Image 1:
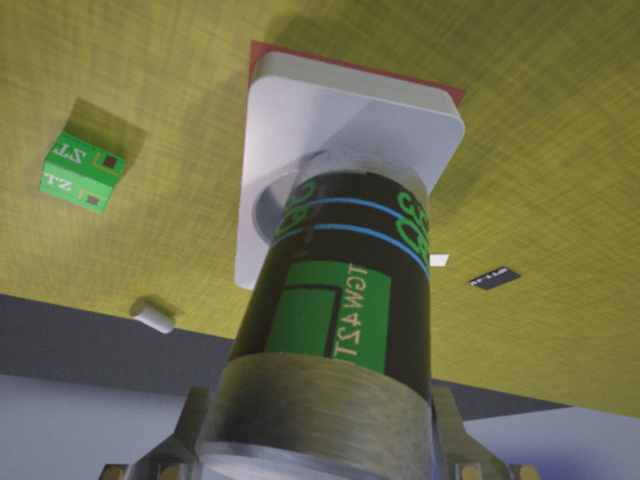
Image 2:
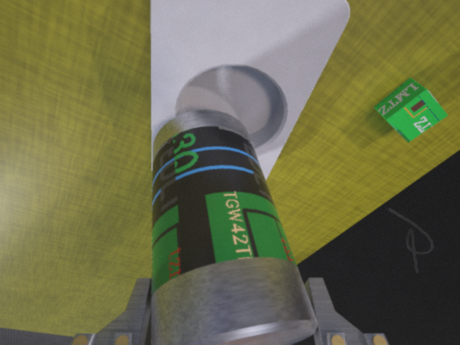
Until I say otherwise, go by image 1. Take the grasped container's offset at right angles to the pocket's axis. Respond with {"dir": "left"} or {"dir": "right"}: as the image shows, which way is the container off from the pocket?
{"dir": "right"}

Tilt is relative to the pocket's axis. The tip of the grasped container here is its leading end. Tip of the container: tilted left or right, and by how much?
Right by 10.9°

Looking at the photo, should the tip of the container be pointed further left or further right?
It should be pointed further left.

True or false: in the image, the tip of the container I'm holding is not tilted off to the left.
True

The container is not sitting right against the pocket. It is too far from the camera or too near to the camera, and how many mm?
Too near to the camera, by 18.3 mm.

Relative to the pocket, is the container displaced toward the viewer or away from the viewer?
Toward the viewer

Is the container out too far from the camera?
No
